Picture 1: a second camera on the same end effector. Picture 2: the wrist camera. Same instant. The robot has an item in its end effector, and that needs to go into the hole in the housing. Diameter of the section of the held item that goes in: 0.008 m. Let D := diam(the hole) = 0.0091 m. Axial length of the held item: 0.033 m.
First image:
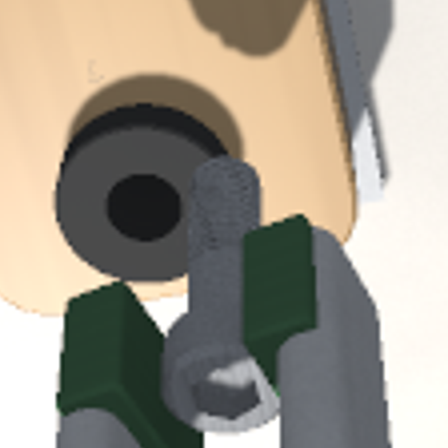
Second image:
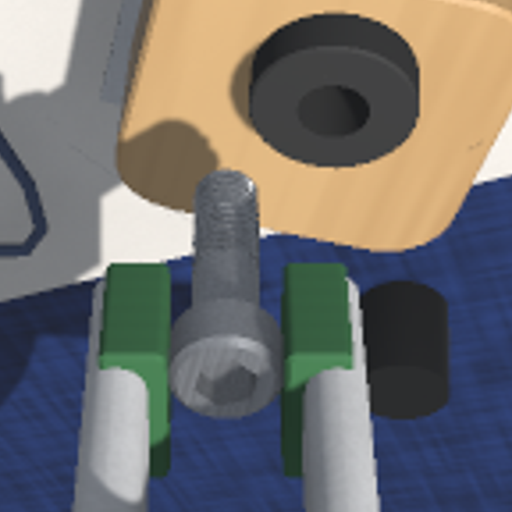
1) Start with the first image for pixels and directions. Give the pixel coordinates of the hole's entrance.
(144, 207)

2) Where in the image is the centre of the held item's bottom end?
(225, 183)

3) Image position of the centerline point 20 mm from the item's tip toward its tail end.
(225, 303)

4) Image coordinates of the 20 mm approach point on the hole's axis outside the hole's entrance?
(133, 292)

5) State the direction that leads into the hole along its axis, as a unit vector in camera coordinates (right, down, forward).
[0.03, -0.51, 0.86]

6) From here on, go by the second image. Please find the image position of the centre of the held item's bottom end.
(226, 193)

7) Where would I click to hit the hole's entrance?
(333, 111)

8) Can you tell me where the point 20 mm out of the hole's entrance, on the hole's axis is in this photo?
(329, 233)

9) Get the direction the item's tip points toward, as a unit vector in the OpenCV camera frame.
[0.01, -0.67, 0.75]

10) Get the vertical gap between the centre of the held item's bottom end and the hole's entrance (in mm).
11.1 mm

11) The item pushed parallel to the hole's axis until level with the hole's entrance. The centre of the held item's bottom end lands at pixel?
(231, 128)

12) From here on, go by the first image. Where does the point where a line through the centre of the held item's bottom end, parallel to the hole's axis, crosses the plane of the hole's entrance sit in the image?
(227, 140)

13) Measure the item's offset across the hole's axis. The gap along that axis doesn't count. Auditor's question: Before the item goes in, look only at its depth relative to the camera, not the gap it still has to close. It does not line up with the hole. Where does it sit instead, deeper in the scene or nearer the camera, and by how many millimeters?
Nearer the camera, 9.7 mm

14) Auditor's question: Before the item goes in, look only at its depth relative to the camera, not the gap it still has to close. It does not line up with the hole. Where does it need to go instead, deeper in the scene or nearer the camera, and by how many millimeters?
Deeper in the scene, 9.7 mm

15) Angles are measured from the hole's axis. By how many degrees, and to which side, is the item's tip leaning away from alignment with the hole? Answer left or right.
2 degrees, left

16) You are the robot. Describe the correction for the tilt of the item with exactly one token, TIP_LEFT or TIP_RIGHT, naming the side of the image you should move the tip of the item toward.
TIP_RIGHT

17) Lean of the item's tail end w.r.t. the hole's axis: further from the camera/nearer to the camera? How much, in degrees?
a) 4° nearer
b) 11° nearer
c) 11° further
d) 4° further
c

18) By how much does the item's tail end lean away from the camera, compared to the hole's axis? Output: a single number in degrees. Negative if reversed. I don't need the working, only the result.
11

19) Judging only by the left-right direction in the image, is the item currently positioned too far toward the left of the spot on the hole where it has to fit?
No

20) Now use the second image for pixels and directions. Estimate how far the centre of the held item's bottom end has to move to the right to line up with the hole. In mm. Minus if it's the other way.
12.6
